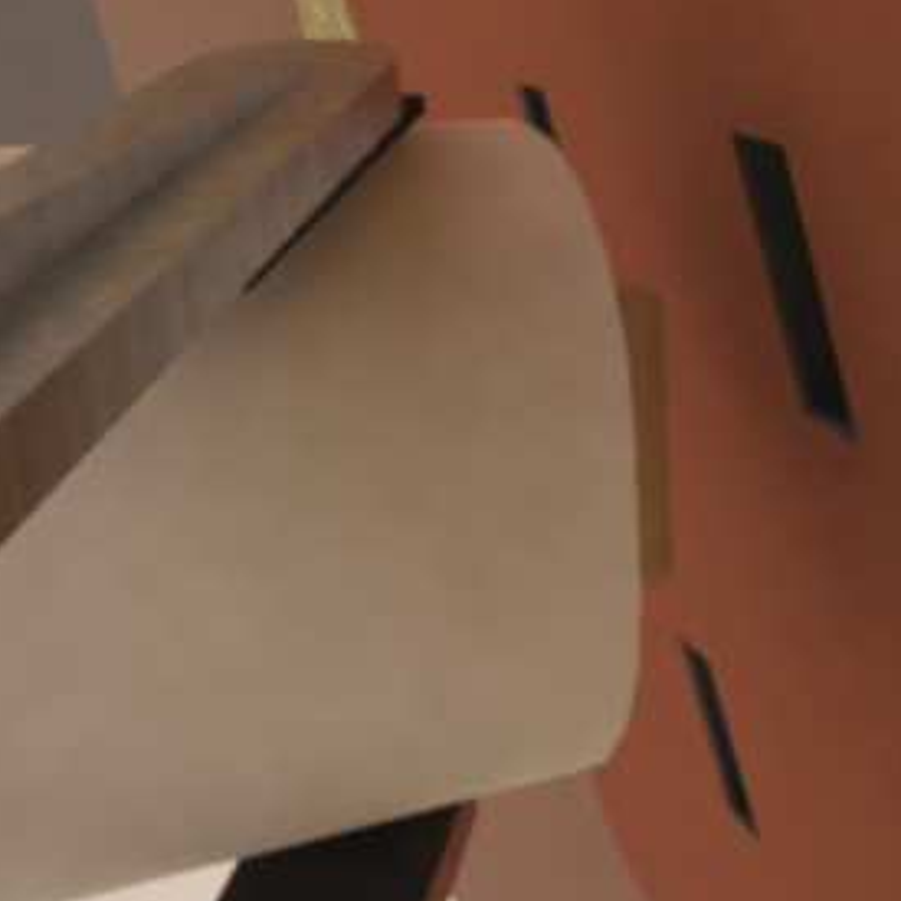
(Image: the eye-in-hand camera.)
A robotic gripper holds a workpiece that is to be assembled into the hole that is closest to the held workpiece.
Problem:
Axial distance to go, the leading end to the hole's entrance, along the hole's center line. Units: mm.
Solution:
10.9 mm
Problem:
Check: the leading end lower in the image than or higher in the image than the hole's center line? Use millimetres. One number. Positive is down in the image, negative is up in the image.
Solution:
5.0
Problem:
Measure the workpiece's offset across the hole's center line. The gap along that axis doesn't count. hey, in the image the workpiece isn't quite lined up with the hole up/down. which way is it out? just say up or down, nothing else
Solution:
down
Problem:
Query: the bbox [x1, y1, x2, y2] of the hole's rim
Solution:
[734, 138, 853, 436]
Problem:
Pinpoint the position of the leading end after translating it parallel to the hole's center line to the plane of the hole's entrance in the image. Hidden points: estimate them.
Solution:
(787, 367)
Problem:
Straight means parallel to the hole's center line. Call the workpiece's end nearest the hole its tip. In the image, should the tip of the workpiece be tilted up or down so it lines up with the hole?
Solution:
up
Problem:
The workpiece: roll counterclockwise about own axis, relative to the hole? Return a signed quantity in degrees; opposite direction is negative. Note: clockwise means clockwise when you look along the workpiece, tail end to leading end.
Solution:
0
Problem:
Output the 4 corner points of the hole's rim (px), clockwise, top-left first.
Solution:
(734, 138), (781, 149), (853, 436), (805, 410)
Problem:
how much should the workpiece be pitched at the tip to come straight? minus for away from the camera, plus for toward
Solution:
+7°
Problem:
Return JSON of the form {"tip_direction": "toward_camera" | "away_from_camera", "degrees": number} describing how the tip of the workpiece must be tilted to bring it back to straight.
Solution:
{"tip_direction": "toward_camera", "degrees": 7}
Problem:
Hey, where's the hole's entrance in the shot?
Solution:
(793, 286)
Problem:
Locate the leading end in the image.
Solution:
(646, 423)
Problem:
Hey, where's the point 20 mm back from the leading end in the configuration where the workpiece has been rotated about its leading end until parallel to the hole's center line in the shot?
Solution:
(357, 539)
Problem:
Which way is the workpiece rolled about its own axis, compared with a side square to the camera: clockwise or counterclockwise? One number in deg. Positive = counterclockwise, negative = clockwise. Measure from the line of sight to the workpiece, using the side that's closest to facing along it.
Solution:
-16
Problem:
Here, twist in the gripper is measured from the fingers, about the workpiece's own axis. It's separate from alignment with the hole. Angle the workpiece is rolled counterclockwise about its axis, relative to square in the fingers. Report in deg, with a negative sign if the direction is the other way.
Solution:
10
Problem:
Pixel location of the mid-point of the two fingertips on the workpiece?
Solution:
(369, 430)
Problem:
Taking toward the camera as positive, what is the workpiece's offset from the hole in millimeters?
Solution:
-7.0 mm
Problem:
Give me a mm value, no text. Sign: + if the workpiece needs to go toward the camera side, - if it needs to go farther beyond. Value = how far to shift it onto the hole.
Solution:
7.0
